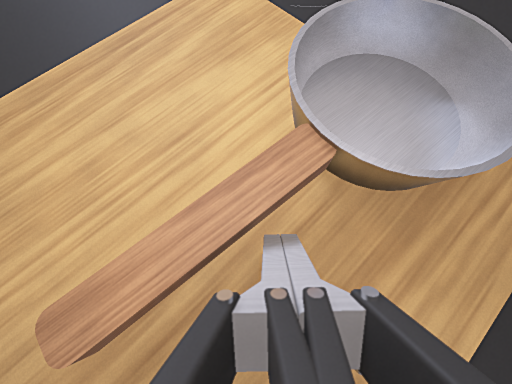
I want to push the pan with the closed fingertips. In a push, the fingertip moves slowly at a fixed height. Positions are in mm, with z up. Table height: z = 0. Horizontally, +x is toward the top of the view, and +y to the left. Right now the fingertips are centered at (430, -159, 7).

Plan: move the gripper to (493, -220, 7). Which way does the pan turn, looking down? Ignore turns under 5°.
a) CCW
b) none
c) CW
a
